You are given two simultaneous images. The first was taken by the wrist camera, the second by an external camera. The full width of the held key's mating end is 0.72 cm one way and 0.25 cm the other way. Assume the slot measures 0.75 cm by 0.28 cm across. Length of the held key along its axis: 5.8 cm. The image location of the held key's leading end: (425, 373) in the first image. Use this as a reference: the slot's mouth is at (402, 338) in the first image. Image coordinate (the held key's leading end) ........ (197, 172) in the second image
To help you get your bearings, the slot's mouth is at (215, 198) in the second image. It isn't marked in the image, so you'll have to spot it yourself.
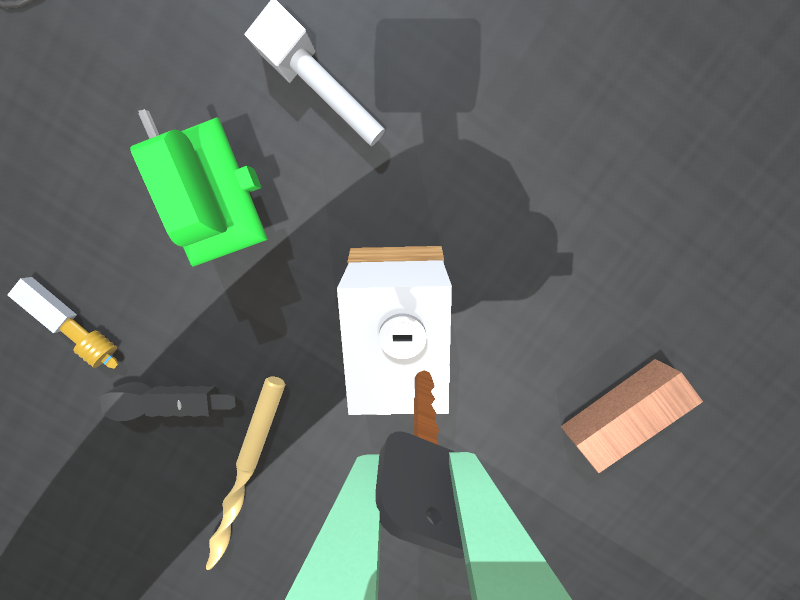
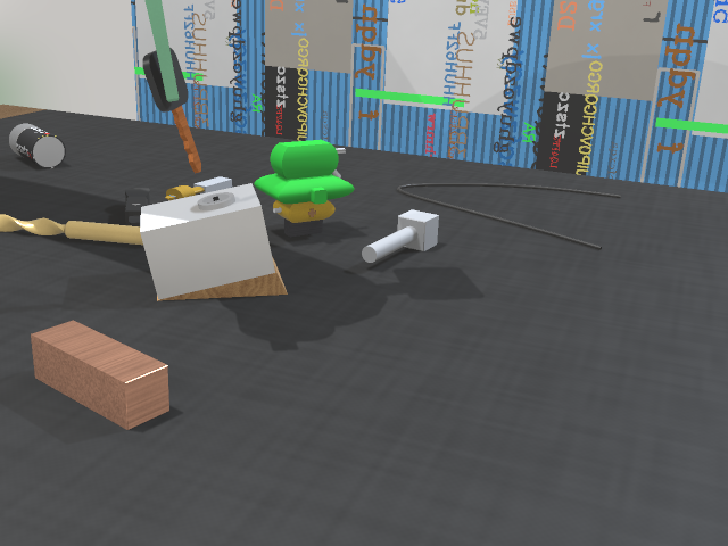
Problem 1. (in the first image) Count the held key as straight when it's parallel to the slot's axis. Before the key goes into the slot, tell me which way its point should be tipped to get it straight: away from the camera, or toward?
Away

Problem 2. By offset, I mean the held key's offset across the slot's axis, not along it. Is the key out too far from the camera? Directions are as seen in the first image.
Yes

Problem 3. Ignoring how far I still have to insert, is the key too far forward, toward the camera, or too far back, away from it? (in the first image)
It's too far back.

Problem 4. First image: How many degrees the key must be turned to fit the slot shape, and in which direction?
28.0° counterclockwise

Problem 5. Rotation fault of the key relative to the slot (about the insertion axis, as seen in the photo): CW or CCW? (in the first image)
CW

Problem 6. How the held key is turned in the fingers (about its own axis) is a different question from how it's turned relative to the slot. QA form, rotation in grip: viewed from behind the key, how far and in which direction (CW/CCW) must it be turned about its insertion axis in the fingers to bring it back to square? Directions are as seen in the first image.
27.8° CCW

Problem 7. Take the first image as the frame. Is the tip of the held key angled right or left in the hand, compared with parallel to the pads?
Right

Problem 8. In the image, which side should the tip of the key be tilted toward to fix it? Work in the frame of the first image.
Left

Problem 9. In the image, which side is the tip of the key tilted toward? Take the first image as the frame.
Right
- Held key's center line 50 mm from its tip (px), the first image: (429, 508)
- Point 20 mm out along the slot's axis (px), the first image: (402, 365)
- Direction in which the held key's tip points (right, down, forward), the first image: [0.04, -0.45, 0.89]
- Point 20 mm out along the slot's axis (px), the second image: (206, 159)
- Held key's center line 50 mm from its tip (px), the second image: (162, 68)
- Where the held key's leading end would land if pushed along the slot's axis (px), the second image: (205, 205)
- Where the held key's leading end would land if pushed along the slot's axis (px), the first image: (422, 350)

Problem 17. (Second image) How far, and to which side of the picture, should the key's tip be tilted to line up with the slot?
5.3° to the left

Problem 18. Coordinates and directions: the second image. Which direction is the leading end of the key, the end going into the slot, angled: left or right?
right
